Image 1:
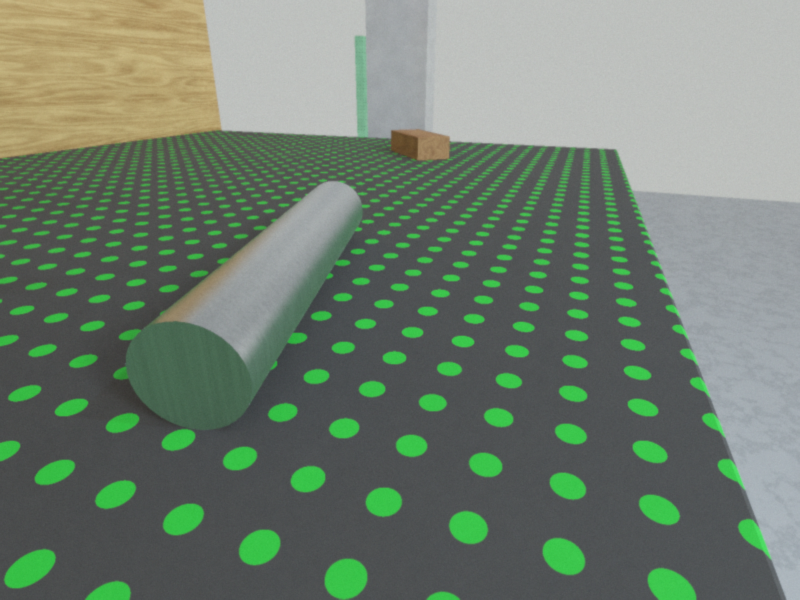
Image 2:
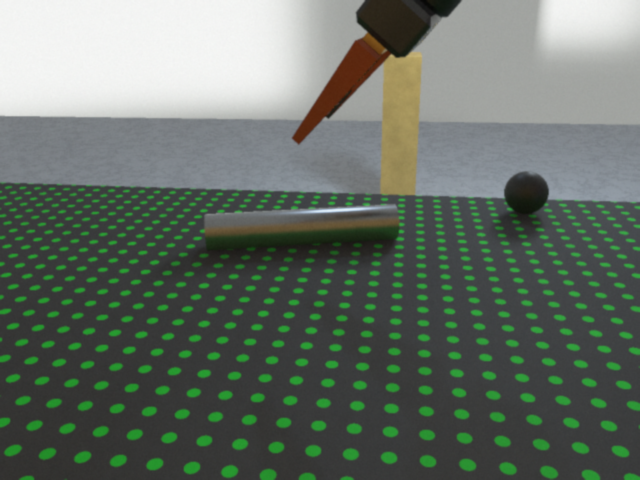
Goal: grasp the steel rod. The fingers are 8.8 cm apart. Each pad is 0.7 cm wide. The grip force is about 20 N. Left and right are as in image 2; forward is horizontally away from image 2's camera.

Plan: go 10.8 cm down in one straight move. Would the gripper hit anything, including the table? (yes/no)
yes
